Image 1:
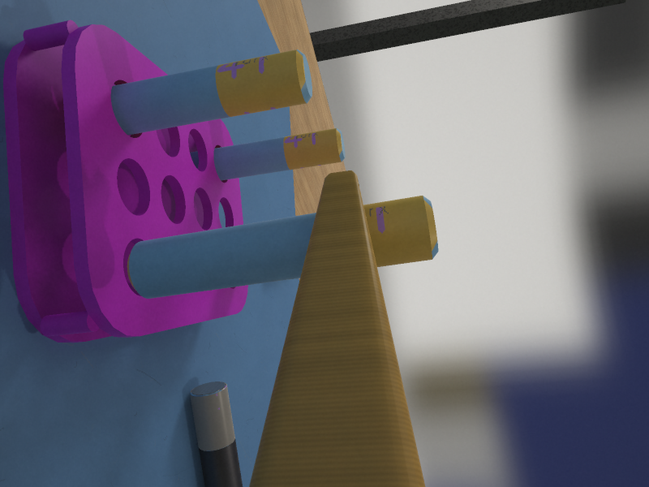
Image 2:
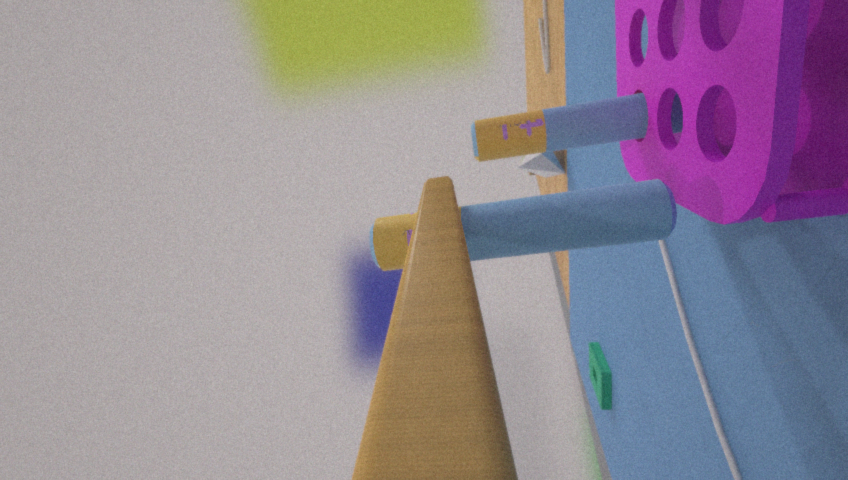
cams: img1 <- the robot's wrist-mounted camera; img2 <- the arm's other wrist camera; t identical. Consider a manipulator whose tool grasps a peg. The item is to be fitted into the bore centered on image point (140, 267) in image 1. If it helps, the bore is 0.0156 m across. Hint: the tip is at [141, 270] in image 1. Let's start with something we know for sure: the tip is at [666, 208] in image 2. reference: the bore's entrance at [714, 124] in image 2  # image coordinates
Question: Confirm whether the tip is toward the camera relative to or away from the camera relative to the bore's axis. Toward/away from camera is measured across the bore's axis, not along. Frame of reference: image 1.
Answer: toward
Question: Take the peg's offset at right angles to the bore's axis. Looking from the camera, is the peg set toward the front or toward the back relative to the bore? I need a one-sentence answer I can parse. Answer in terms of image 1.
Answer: It is set toward the front.
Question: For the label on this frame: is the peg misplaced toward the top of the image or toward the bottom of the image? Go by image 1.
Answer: Bottom
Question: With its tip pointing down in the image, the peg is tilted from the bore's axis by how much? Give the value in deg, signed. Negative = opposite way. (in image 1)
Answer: 1.4
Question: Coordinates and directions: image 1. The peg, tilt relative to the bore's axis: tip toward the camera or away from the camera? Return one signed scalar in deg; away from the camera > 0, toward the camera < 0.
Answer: 0.8
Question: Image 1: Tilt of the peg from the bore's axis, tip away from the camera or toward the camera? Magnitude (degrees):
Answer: away, 0.8°
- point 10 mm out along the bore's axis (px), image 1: [175, 262]
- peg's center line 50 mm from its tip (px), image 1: [355, 238]
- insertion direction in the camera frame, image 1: [-0.98, 0.12, 0.17]
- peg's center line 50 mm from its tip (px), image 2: [441, 236]
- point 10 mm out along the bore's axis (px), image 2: [662, 132]
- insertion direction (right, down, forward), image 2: [0.98, -0.11, -0.17]
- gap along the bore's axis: 9.8 mm
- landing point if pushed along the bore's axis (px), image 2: [716, 202]
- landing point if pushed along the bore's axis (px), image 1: [102, 275]
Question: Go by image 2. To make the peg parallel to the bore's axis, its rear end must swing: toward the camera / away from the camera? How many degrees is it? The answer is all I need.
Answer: toward, 1.5°
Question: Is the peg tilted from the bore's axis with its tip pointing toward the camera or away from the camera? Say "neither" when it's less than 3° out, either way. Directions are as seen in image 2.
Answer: neither
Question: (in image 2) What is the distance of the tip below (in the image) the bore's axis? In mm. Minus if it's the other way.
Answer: 16.3
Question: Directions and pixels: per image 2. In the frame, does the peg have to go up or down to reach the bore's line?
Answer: It has to go up in the frame.
